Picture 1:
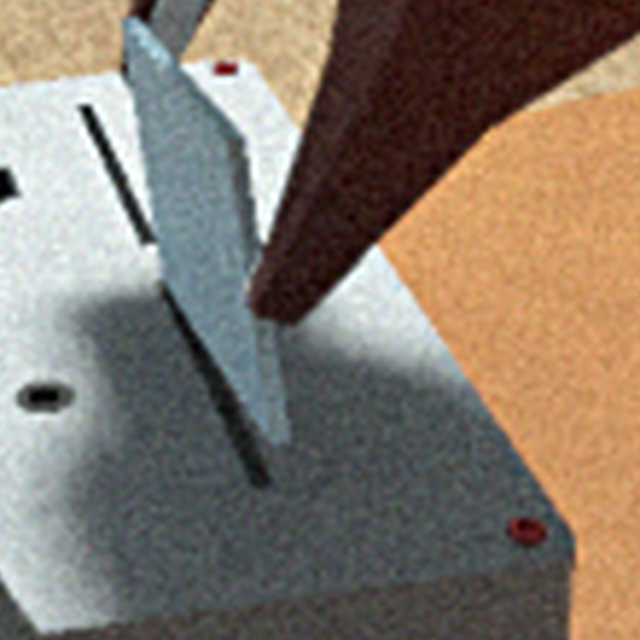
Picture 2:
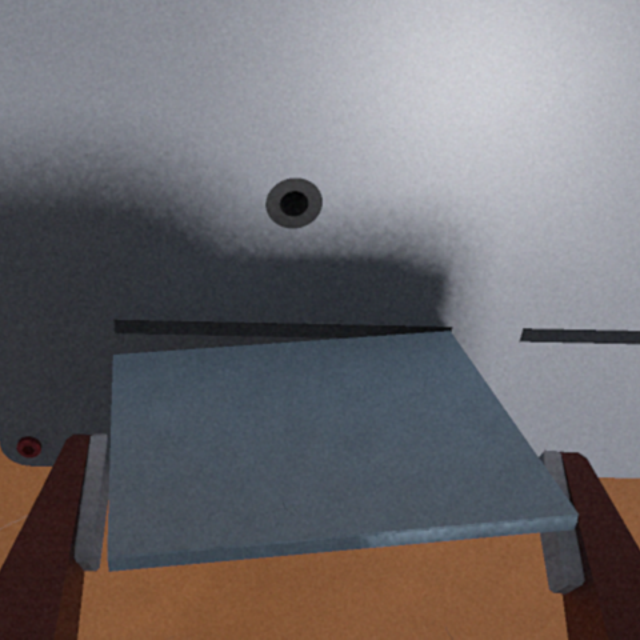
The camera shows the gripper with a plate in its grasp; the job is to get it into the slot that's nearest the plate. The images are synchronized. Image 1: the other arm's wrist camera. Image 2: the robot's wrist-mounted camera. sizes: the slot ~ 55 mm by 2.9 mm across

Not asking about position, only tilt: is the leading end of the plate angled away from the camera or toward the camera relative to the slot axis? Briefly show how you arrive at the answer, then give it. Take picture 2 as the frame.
Leading end at (284, 348)
30 mm back along its center line: (326, 476)
If it were straight, that would be at (300, 493)
The difference has a component of 12.6 px toward the camera
At about 5.41 px/mm, that's 12.6 / 5.41 = 2.3 mm
Its back end leans asin(2.3 / 30) = 4° that way, so its leading end points away from the camera
Answer: away
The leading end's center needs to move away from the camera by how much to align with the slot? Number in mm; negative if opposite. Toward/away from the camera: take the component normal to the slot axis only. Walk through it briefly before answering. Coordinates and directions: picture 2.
Picture 2: leading end at (284, 348), slot at (282, 330)
Picture 1: leading end at (220, 354), slot at (211, 374)
Let g be the gap along the axis, d the offset away from picture 2's camera, and s the offset to the right in picture 2
s ≈ -0.1 mm
In picture 2 it looks 2.9 mm out along the axis: 0.6 g + 0.8 d = 2.9
In picture 1 it looks 1.3 mm across the axis (right is positive): 0.93 d - 0.38 s = 1.3
Solving: g = 3.0 mm, d = 1.4 mm
Answer: -1.4
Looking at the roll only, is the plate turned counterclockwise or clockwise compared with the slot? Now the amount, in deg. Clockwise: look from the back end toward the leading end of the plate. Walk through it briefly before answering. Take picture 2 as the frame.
Across its leading end, its midline runs from (113, 360) to (449, 336)
Matched to the slot, that would run from (113, 354) to (448, 342)
So it's rolled about 2° counterclockwise
Answer: counterclockwise, 2°
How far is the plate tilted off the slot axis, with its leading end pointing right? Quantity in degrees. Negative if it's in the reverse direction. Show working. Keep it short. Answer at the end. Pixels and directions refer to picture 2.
Leading end at (284, 348)
30 mm back along its center line: (326, 476)
If it were straight, that would be at (300, 493)
The difference has a component of 26.7 px right
At about 7.87 px/mm, that's 26.7 / 7.87 = 3.4 mm
Its back end leans asin(3.4 / 30) = 7° that way, so its leading end points left
Answer: -7
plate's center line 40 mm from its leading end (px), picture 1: (177, 80)
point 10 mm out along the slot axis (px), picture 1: (209, 311)
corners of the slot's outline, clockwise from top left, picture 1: (157, 281), (175, 278), (275, 486), (253, 489)
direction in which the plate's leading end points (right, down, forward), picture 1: [0.20, 0.92, 0.35]
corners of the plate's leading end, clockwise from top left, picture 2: (113, 354), (450, 330), (448, 343), (114, 366)
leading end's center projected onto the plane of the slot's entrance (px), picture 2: (283, 336)
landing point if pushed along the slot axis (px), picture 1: (220, 373)
